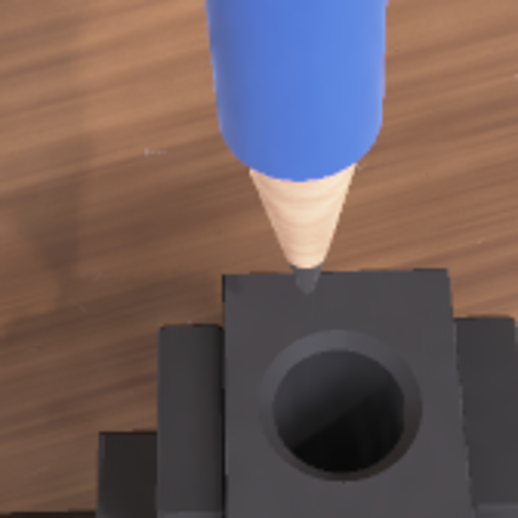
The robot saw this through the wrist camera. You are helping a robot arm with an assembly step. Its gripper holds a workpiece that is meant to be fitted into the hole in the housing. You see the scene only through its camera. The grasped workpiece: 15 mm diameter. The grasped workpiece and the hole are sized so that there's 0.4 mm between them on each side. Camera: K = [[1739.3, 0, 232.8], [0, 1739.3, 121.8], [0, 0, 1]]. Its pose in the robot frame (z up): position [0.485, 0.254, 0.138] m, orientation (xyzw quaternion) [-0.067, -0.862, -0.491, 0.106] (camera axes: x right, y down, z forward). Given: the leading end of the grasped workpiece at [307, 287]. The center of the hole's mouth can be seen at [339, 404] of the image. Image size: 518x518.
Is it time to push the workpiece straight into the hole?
No. Move the workpiece 4 mm right and 3 mm toward the camera. Then slide it straight in.

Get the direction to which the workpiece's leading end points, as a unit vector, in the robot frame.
[-0.03, 1.00, 0.04]

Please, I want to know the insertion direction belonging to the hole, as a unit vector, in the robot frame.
[0.00, 1.00, 0.05]

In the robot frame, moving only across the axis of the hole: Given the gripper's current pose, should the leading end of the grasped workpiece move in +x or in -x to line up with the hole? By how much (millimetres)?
3 mm -x

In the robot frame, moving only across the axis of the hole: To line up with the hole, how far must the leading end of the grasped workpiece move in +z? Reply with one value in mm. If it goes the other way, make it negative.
4

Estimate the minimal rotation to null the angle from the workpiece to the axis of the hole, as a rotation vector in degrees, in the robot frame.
[1, 0, -2]

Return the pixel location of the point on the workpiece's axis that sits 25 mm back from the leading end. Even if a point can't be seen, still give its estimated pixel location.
[302, 168]

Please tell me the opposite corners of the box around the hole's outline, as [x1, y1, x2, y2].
[273, 343, 406, 466]

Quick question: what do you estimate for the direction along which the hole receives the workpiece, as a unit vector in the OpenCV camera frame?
[0.02, 0.55, 0.83]

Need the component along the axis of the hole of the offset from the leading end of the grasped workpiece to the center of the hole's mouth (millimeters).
23

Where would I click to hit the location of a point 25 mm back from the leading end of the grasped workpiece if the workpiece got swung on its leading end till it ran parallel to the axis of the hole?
[310, 164]

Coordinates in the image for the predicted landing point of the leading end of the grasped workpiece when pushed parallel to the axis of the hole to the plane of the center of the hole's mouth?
[304, 377]
